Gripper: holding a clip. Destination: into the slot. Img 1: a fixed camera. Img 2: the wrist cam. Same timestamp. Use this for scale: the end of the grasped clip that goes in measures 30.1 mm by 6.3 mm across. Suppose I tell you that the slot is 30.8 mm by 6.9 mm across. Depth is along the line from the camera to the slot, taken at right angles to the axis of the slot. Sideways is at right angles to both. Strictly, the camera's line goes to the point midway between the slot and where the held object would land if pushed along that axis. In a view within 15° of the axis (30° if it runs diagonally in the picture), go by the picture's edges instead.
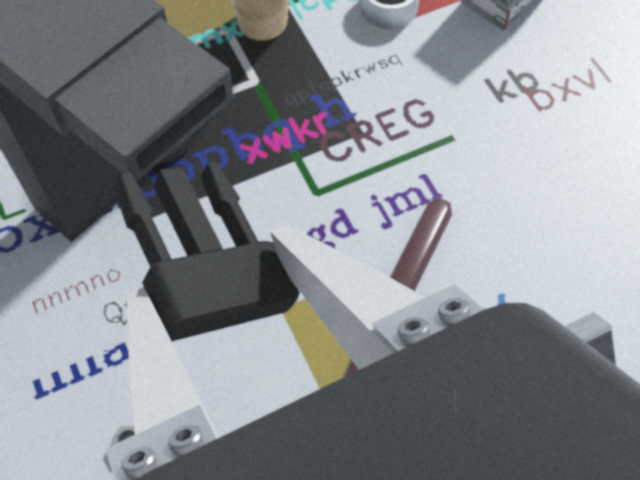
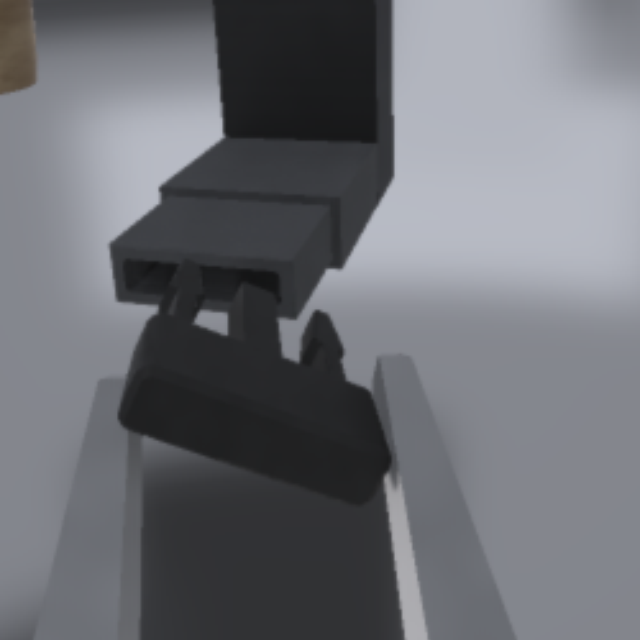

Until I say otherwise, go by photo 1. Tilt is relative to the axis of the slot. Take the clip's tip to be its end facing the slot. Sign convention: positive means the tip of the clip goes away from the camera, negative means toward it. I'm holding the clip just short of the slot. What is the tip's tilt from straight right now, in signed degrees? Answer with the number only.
4
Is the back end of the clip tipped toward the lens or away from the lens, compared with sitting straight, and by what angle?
Toward the lens, 4°
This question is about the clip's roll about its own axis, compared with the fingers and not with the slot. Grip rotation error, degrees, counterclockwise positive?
-27°
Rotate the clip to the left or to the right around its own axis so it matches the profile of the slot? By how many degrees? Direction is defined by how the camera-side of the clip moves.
left, 27°
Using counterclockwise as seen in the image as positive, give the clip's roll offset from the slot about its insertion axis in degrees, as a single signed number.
-27
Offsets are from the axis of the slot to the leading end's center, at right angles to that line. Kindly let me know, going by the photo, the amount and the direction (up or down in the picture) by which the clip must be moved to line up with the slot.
Up, 12.0 mm
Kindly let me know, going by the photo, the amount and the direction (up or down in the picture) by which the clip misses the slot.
Down, 12.0 mm
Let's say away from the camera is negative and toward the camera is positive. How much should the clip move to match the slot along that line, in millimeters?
-3.5 mm
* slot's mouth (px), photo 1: (182, 126)
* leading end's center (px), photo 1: (166, 175)
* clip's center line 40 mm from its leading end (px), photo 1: (233, 310)
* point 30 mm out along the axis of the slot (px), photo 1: (268, 193)
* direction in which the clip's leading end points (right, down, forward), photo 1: [-0.45, -0.81, 0.38]
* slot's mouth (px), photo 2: (200, 282)
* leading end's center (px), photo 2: (251, 302)
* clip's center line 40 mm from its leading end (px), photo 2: (258, 433)
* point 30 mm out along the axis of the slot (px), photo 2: (121, 369)
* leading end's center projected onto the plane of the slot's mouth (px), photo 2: (264, 283)
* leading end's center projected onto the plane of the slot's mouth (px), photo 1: (147, 158)
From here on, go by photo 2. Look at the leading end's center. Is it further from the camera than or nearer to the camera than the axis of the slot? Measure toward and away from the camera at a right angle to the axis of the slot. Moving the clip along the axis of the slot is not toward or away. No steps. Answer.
nearer
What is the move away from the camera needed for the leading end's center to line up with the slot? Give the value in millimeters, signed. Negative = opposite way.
8.5
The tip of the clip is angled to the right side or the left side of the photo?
It is angled to the left side.
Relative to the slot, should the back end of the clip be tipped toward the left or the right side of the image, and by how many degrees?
Toward the left side, 14 degrees
